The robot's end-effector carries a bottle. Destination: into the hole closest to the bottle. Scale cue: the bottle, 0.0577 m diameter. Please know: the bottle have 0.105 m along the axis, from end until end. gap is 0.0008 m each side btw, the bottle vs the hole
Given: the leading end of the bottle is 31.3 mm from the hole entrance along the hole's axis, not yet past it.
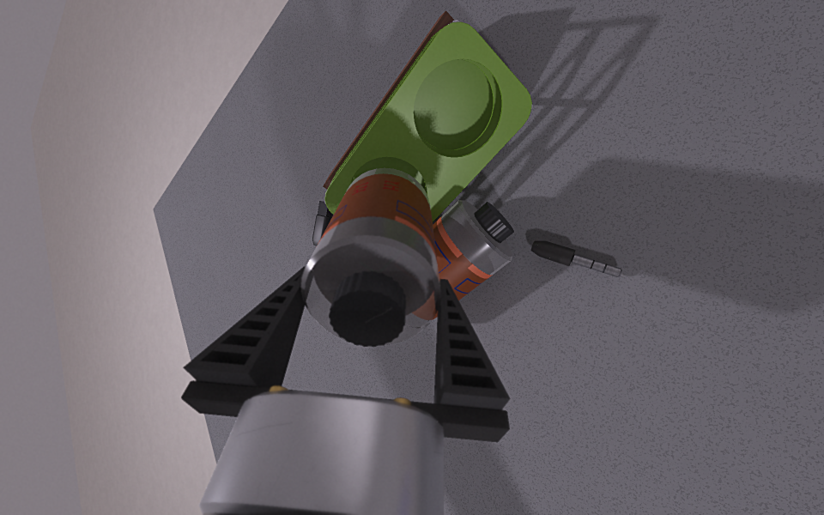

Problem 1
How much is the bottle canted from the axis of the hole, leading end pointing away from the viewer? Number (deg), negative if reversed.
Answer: 0

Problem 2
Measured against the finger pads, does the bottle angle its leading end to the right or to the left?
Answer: left

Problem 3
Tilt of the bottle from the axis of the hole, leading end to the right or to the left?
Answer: right

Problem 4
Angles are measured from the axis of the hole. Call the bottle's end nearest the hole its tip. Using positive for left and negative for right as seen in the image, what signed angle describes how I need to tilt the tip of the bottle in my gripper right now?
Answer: 3°

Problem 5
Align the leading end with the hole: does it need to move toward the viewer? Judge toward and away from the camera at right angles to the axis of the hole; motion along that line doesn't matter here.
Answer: no

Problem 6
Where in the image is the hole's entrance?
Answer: (388, 196)

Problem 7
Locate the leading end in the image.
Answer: (387, 210)

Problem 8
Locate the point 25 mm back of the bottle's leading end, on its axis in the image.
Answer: (384, 227)

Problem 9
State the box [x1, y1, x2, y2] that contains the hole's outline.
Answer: [348, 156, 427, 231]

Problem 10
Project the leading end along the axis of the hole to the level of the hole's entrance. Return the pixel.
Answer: (387, 193)
